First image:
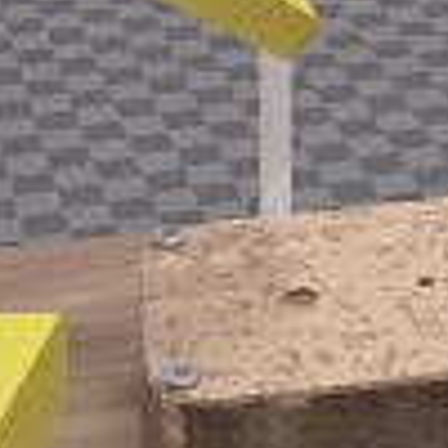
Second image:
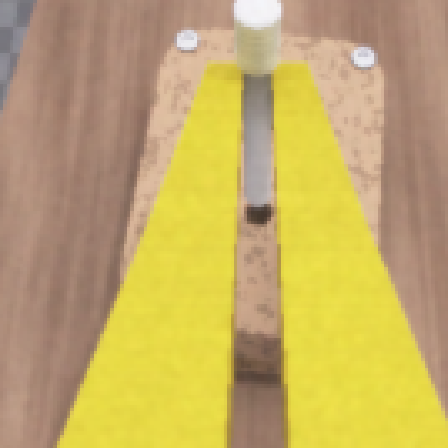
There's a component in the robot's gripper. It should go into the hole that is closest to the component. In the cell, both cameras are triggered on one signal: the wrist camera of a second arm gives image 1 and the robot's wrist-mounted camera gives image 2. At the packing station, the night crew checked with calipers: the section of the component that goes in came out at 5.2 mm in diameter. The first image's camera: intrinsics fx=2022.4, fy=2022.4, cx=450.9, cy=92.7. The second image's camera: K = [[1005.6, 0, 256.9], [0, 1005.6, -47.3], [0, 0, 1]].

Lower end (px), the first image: (275, 220)
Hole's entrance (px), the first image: (298, 296)
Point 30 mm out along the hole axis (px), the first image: (287, 135)
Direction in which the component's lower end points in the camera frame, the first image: [-0.04, 0.90, 0.43]
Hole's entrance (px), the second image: (258, 212)
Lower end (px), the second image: (257, 194)
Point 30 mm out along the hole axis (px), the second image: (258, 146)
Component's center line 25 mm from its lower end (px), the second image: (257, 127)
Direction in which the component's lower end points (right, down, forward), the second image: [0.00, 0.67, 0.74]
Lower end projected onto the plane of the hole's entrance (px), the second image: (257, 225)
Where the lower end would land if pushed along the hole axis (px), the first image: (280, 298)
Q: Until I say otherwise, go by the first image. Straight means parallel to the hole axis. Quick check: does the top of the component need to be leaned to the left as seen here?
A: Yes.
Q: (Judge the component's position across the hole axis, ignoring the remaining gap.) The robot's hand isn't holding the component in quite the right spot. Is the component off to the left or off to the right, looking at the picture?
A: It's off to the left.
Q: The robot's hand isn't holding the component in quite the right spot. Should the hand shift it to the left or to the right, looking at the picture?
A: It should shift it to the right.
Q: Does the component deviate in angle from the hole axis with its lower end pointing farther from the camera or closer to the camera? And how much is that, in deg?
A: 1° closer
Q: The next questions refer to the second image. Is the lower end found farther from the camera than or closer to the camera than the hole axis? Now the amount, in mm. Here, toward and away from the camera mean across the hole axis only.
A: 2.9 mm closer
